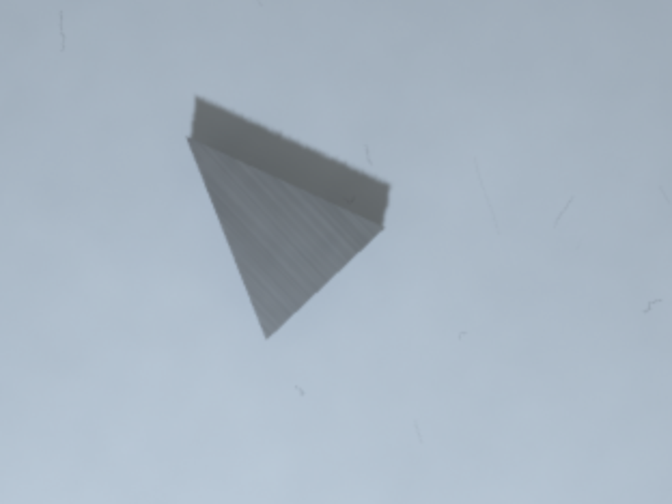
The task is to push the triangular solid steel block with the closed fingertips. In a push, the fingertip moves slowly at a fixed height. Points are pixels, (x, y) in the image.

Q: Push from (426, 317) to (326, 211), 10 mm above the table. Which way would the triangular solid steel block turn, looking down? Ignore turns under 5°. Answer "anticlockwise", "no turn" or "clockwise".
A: anticlockwise
